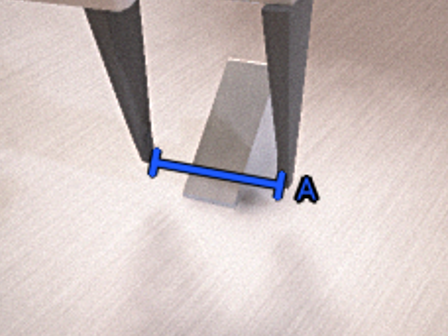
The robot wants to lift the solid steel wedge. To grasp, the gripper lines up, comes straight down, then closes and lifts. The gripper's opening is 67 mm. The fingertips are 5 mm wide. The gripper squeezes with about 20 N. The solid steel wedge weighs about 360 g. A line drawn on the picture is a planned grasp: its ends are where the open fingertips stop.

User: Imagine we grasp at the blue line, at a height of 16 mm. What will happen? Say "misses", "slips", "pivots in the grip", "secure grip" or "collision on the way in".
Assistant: misses
